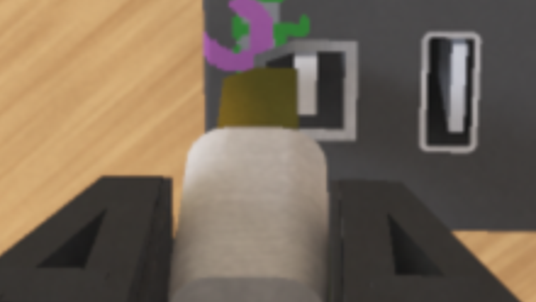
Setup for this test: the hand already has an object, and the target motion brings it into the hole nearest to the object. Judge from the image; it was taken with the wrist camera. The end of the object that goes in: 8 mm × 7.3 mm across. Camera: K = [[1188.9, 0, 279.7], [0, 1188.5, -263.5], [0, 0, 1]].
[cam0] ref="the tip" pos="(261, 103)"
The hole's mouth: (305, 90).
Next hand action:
Shift the object 4 mm right. Then slide it straight in.
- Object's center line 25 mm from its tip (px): (250, 276)
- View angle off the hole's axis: 30 degrees
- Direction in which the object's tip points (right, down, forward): [0.02, -0.24, 0.97]
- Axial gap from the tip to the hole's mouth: 3 mm
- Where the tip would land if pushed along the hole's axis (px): (262, 84)
